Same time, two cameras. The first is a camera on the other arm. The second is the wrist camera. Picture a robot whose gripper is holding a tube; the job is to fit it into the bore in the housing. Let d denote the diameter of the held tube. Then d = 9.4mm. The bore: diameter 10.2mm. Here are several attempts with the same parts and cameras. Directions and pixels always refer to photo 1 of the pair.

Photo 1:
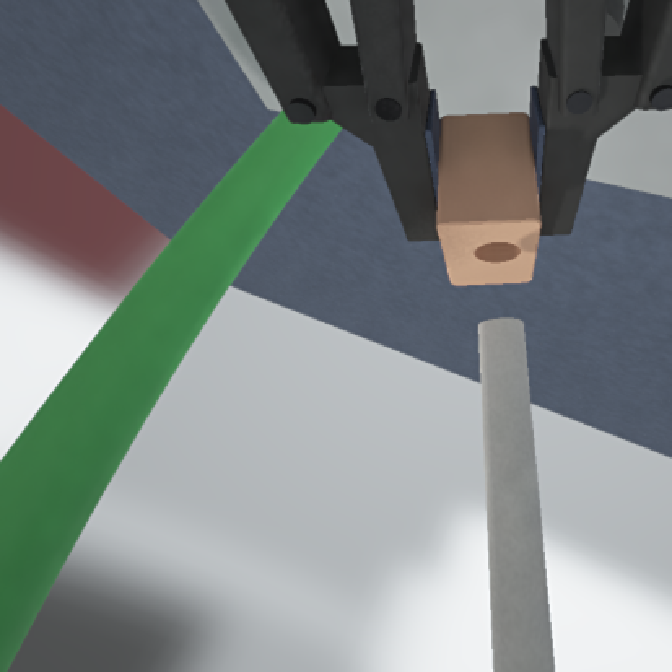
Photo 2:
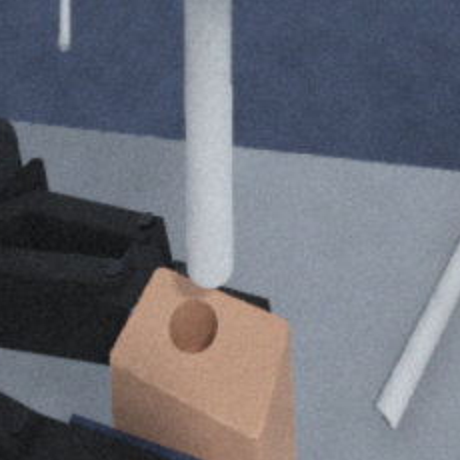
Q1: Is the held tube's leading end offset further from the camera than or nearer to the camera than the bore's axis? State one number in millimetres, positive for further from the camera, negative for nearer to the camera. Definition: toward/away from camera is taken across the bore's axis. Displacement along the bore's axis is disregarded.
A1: 4.5
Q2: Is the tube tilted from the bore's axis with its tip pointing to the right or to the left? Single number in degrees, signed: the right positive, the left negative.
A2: -0.9
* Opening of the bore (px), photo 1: (497, 252)

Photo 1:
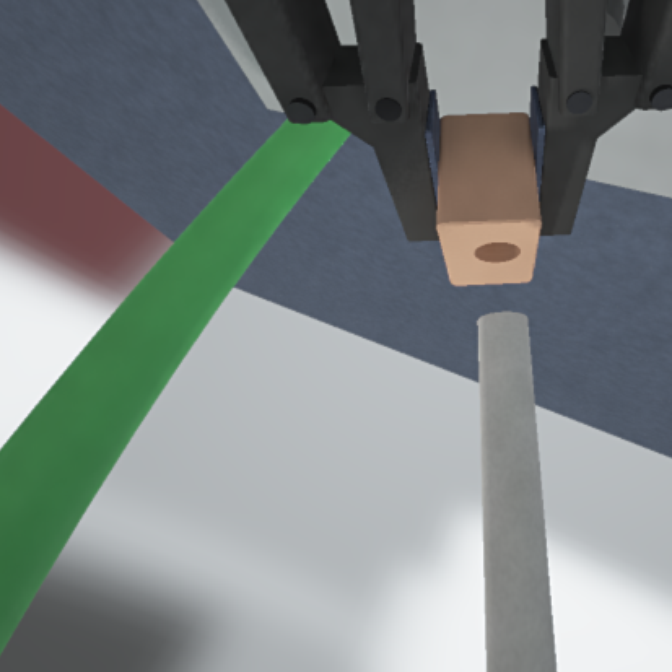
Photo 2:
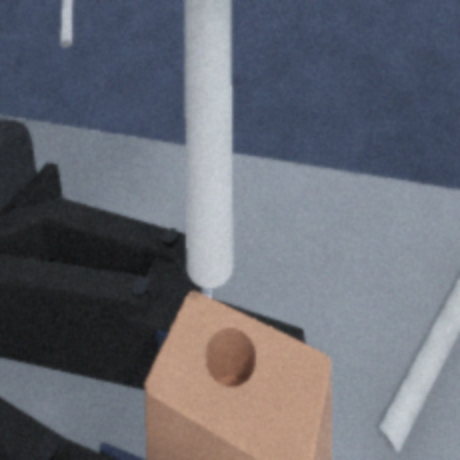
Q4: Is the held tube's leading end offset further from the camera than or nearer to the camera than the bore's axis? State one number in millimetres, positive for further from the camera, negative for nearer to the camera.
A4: -4.6
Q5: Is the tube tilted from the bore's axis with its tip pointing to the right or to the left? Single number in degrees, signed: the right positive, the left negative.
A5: 0.0
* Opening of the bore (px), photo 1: (497, 252)
